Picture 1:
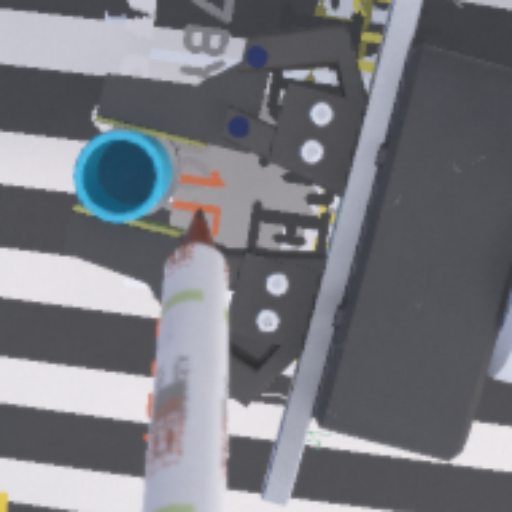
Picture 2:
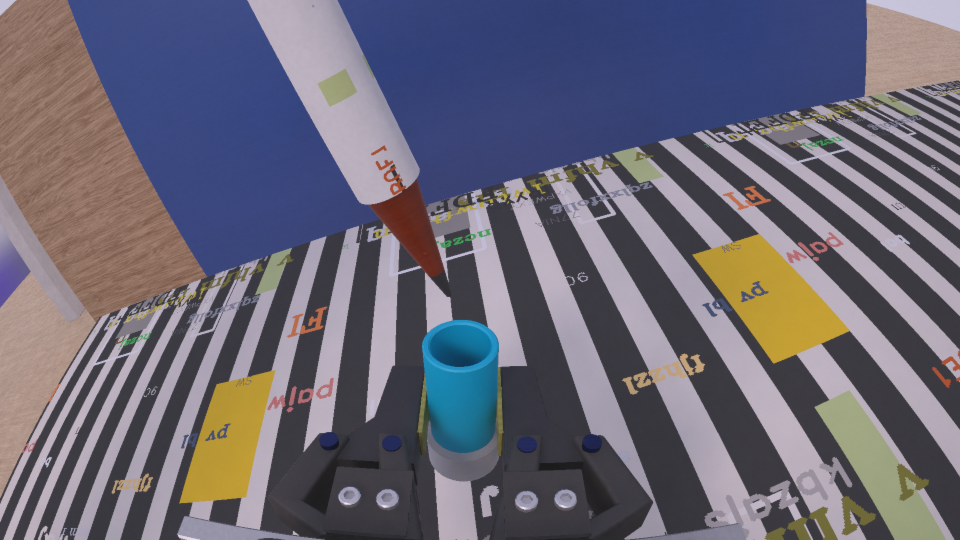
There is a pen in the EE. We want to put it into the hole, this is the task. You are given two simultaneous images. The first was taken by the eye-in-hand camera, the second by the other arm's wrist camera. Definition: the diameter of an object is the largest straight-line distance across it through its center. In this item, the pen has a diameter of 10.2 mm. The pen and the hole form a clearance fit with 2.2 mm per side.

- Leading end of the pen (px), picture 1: [199, 210]
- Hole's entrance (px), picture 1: [118, 176]
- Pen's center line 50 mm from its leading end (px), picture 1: [192, 356]
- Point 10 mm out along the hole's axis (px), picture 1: [114, 178]
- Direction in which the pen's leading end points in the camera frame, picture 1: [0.01, -0.52, 0.85]
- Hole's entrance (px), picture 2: [460, 343]
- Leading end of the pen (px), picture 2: [449, 295]
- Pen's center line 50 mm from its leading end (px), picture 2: [304, 23]
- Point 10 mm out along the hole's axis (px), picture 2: [459, 311]
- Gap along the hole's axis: 28 mm
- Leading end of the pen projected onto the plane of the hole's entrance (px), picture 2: [454, 399]
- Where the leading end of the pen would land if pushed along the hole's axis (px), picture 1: [203, 201]
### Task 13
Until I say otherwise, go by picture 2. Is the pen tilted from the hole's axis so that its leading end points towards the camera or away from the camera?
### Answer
Away
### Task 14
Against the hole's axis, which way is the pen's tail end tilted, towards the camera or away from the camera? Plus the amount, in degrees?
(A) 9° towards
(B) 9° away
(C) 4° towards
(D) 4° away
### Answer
C
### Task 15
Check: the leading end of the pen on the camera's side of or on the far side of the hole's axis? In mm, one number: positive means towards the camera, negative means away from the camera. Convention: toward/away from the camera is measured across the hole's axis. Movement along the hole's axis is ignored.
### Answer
17
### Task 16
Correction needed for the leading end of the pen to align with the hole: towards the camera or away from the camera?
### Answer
Away
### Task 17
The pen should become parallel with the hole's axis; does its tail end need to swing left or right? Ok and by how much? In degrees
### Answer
Right, 21°
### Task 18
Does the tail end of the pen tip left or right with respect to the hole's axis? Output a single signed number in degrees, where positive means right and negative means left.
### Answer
-21
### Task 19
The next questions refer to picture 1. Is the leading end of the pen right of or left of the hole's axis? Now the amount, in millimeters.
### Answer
Right, 17 mm
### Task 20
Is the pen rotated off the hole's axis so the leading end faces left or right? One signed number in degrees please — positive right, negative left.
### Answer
0
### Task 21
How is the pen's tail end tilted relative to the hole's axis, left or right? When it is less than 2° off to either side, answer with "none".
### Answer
none
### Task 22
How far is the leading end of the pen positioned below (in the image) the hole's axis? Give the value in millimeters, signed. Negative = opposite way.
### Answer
5
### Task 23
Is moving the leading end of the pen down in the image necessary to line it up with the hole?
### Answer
No
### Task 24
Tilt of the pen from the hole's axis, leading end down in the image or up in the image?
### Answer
Up
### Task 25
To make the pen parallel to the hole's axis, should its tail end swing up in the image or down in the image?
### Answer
Up
